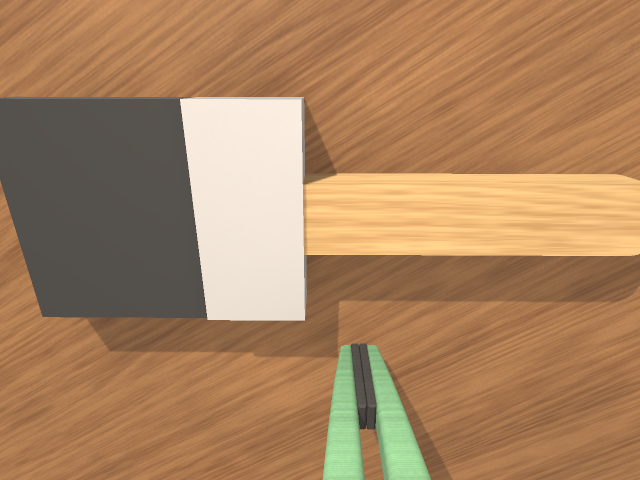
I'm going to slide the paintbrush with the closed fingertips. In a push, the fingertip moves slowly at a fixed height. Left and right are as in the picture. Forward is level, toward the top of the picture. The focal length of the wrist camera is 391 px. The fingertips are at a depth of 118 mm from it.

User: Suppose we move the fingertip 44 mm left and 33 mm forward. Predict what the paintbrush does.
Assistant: It slides, and turns clockwise by about 10° (seen from above).

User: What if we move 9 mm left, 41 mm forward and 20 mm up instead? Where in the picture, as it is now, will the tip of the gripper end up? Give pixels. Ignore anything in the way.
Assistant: (329, 259)
